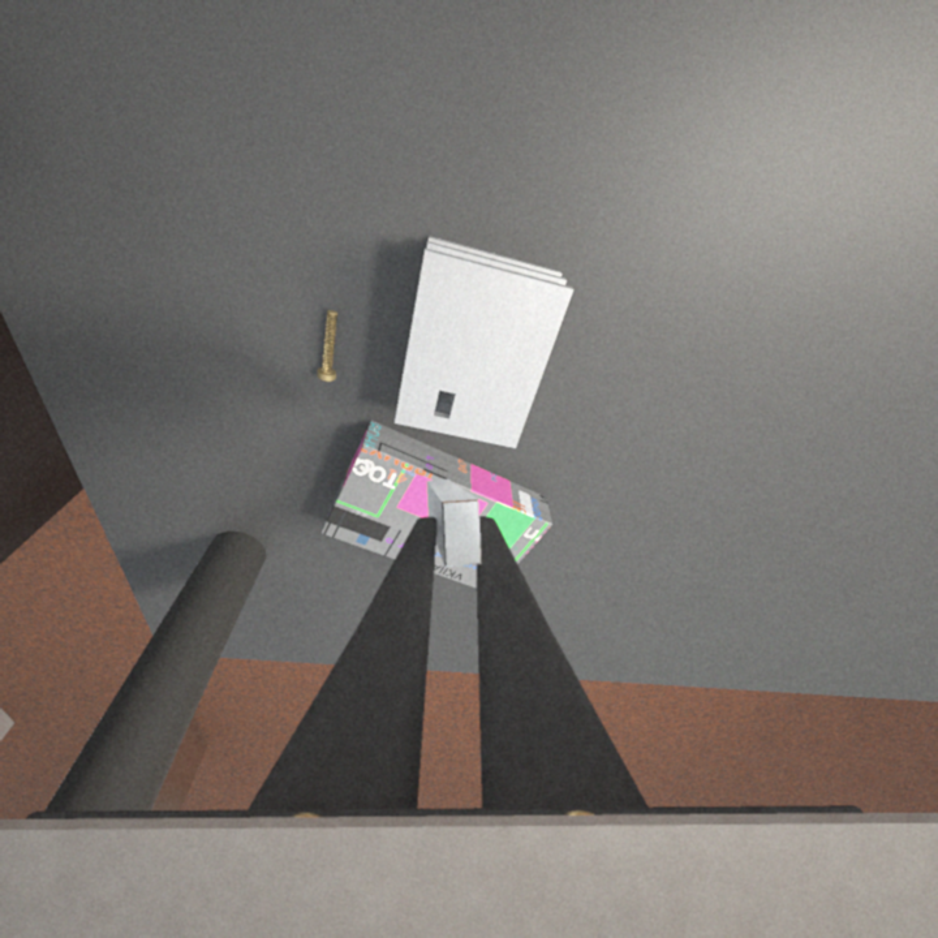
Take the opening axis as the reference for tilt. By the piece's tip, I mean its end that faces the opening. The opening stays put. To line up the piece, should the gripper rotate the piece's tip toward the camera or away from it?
Rotate the tip 34° toward the camera.
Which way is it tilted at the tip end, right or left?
left
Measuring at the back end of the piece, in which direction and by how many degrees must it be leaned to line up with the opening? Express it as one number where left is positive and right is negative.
+5°
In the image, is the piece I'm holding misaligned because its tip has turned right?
No
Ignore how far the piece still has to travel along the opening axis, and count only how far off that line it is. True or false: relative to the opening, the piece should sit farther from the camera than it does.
True
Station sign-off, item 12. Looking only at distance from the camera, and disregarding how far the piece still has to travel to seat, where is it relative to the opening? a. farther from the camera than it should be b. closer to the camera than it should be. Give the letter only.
b
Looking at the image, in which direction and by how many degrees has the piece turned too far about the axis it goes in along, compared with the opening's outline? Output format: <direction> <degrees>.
counterclockwise 14
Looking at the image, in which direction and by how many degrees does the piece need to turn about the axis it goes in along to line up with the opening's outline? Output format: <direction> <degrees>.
clockwise 14
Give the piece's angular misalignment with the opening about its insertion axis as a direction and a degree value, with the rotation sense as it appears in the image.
anticlockwise 14 deg
